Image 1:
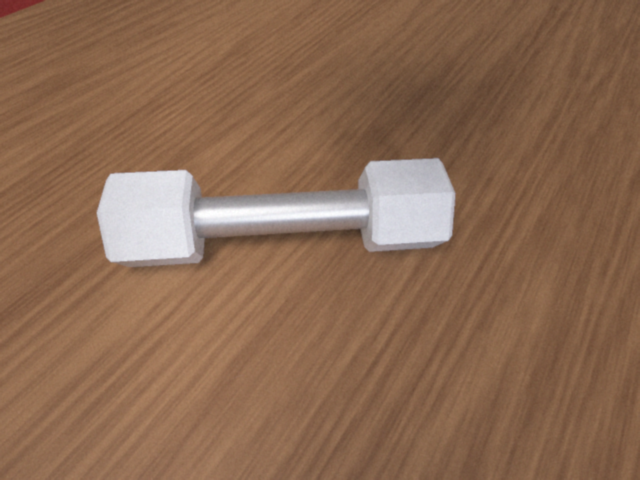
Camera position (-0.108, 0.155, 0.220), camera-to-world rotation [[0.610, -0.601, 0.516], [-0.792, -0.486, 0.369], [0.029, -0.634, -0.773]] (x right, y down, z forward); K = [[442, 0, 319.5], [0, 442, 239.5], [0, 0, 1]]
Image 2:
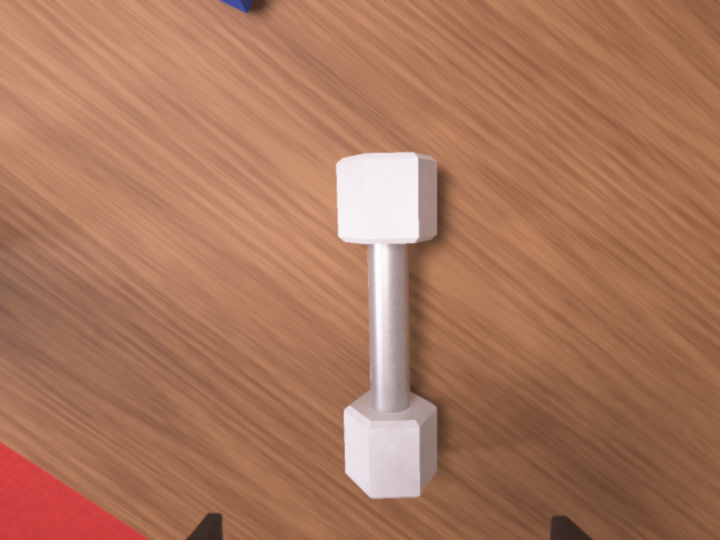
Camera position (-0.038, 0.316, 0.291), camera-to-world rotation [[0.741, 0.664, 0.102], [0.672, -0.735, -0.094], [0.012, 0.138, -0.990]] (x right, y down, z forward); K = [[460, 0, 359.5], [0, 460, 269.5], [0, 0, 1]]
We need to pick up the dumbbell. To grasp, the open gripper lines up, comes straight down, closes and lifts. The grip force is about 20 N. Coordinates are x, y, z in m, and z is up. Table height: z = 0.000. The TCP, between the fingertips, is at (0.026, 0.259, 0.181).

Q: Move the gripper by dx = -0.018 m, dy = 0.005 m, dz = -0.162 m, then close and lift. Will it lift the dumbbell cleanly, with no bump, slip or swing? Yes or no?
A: Yes
